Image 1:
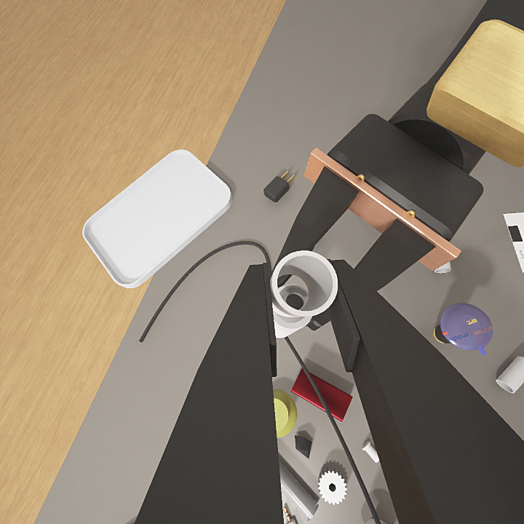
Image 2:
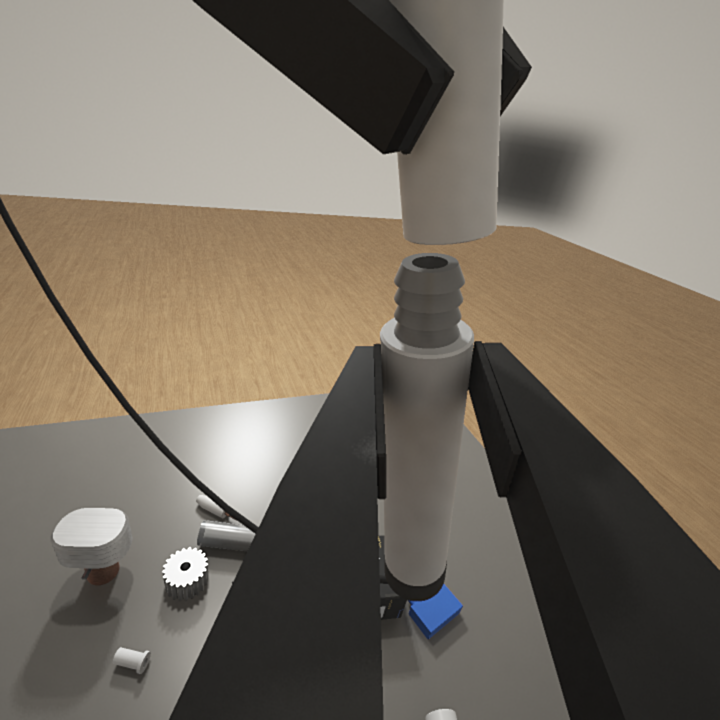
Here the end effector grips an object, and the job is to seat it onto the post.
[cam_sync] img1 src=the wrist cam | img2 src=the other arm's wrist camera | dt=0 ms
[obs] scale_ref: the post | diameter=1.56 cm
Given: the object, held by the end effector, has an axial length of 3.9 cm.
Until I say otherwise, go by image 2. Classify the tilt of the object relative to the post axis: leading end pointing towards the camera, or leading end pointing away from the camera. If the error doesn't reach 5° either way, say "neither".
neither
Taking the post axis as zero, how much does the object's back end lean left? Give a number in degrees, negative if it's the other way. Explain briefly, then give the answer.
Leading end at (448, 232)
30 mm back along its center line: (444, 57)
If it were straight, that would be at (461, 54)
The difference has a component of 16.9 px left
At about 5.98 px/mm, that's 16.9 / 5.98 = 2.8 mm
Its back end leans asin(2.8 / 30) = 5° that way, so its leading end points right
Answer: 5
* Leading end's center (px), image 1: (289, 293)
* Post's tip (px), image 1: (295, 301)
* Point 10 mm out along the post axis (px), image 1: (298, 297)
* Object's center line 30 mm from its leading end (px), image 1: (300, 286)
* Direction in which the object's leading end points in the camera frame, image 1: [-0.03, 0.18, 0.98]
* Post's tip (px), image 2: (429, 262)
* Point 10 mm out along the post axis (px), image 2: (432, 214)
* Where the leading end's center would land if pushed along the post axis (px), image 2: (446, 260)
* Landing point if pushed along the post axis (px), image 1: (287, 296)
